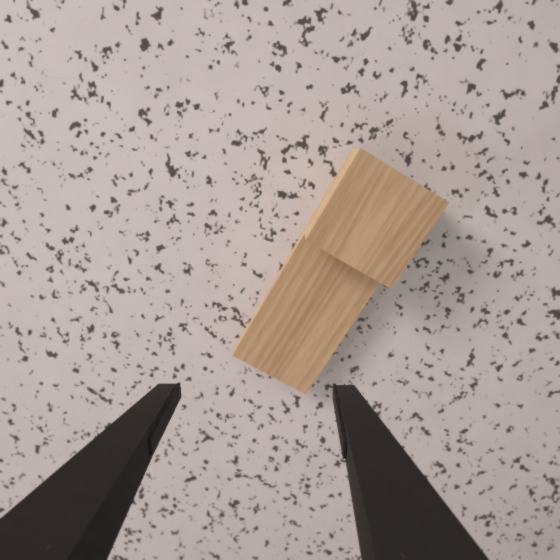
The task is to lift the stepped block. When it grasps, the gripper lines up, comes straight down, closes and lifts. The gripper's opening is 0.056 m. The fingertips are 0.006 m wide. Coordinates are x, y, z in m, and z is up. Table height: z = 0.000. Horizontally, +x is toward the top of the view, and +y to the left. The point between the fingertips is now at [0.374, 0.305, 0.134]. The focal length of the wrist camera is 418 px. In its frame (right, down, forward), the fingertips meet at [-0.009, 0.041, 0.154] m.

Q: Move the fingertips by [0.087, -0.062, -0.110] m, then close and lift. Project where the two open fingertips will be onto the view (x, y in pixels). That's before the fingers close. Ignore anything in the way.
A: [331, 153] and [431, 152]

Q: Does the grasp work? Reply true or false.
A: false

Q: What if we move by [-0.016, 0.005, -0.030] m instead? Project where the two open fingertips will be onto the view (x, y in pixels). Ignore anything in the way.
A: [189, 386] and [314, 387]
